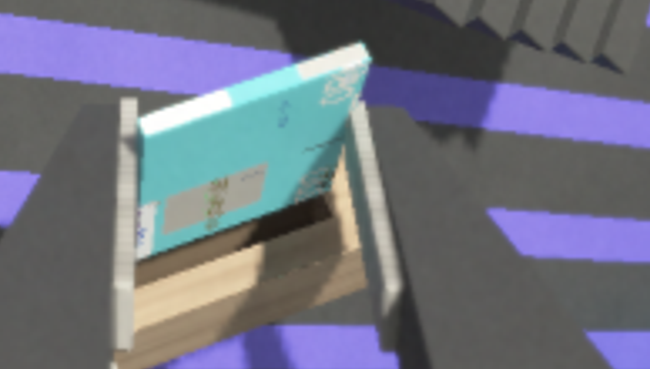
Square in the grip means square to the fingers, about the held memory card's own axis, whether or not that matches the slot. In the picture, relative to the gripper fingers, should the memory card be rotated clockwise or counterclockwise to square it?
It should be rotated clockwise.

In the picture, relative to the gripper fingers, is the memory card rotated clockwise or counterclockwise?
It's rotated counterclockwise.
